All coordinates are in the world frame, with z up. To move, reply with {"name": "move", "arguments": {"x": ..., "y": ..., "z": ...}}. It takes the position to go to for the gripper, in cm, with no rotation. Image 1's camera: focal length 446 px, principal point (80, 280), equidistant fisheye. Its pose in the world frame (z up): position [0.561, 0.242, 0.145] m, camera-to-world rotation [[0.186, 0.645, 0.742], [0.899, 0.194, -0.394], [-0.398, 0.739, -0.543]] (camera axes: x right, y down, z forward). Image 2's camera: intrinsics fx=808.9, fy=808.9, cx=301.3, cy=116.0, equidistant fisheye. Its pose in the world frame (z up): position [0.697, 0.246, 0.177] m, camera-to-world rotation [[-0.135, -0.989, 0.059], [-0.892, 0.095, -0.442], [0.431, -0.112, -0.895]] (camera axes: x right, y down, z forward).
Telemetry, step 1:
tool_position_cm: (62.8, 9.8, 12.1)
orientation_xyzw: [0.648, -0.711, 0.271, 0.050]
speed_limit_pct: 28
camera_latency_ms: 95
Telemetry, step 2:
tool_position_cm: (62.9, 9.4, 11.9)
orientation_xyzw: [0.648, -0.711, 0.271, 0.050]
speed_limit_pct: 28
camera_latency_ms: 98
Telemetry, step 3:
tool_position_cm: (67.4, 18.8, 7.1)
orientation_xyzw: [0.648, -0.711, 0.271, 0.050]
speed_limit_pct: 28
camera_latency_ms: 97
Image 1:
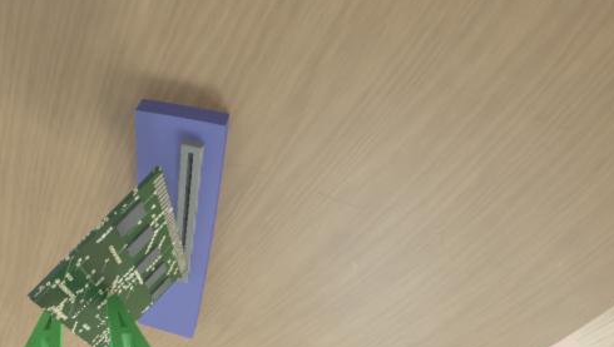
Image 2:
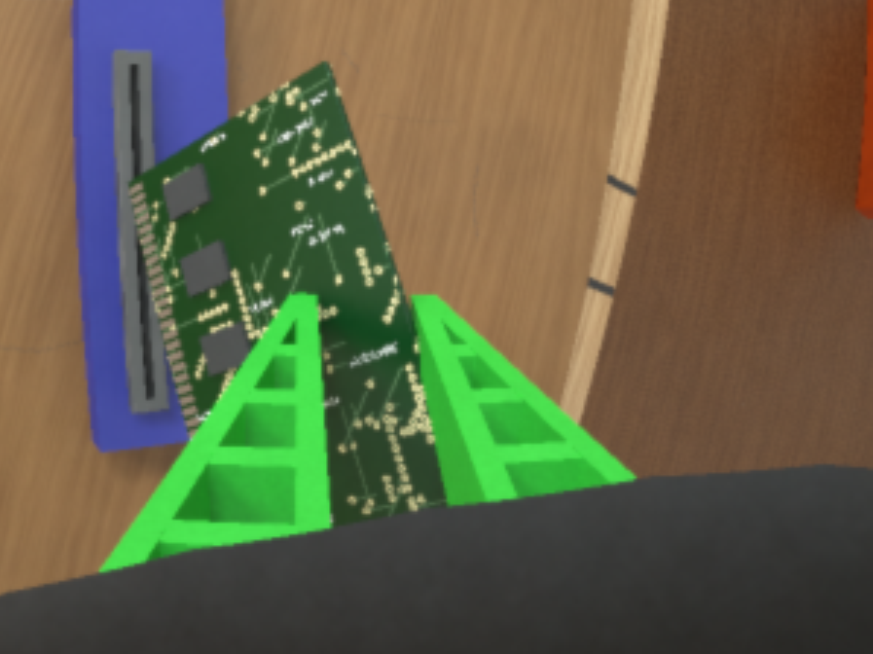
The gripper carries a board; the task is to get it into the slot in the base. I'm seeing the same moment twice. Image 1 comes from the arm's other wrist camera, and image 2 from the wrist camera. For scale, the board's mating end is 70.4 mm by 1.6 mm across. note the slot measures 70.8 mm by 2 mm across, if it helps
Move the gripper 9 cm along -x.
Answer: {"name": "move", "arguments": {"x": 58.4, "y": 18.8, "z": 7.1}}
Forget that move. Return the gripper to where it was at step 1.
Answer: {"name": "move", "arguments": {"x": 62.8, "y": 9.8, "z": 12.1}}
